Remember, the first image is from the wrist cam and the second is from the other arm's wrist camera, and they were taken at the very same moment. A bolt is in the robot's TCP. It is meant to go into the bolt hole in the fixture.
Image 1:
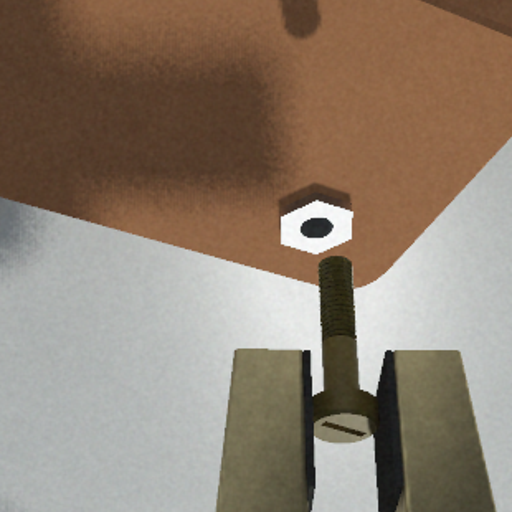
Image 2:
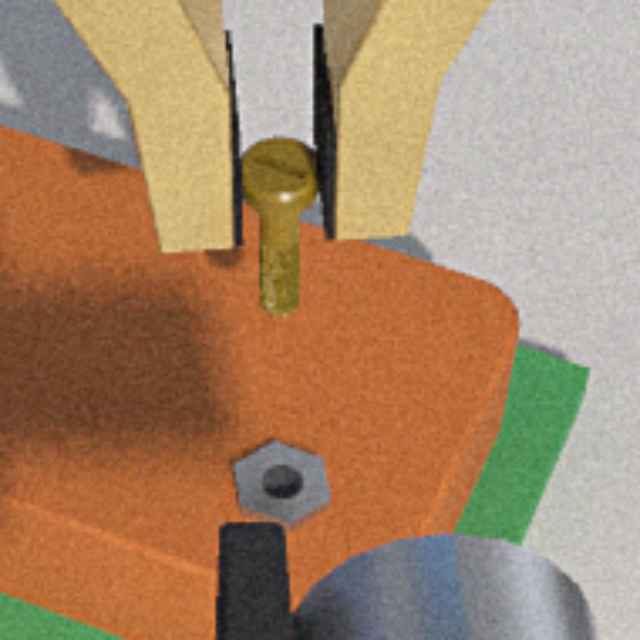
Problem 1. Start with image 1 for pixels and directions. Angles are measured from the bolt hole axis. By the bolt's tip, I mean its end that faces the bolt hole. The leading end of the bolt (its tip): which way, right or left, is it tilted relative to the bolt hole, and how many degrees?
Right, 4°
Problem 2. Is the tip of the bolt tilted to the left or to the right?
The tip is tilted to the right.
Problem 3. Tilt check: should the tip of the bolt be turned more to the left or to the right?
left
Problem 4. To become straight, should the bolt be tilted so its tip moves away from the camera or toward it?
It should be tilted so its tip moves away from the camera.
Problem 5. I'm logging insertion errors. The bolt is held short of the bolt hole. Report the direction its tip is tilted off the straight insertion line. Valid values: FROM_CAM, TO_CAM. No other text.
TO_CAM
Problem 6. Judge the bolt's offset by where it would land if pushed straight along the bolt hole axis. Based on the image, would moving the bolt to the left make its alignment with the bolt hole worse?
No
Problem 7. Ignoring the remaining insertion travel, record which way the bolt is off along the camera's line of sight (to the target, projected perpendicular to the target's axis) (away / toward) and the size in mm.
Toward, 11 mm
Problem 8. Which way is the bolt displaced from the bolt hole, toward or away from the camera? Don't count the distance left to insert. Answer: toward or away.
toward
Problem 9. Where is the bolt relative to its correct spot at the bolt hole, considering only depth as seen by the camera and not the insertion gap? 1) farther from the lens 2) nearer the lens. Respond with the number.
2
